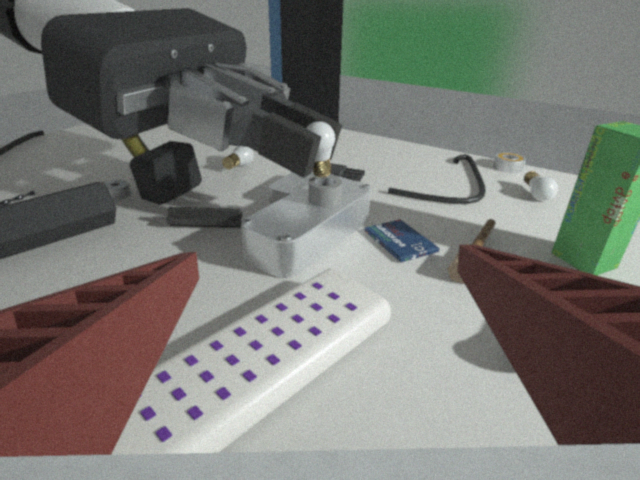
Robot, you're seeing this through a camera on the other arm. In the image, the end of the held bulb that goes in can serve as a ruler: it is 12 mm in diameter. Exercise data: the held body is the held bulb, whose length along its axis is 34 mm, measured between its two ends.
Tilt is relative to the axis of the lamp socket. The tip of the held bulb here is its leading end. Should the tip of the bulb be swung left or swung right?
It should be swung left.
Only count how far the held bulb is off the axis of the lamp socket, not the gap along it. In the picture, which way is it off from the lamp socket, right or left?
left
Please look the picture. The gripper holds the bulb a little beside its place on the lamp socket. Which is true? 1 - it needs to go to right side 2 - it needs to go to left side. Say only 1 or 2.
1
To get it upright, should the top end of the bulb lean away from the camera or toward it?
away
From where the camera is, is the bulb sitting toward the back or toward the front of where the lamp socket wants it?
back
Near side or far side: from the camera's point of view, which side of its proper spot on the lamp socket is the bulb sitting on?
Far side
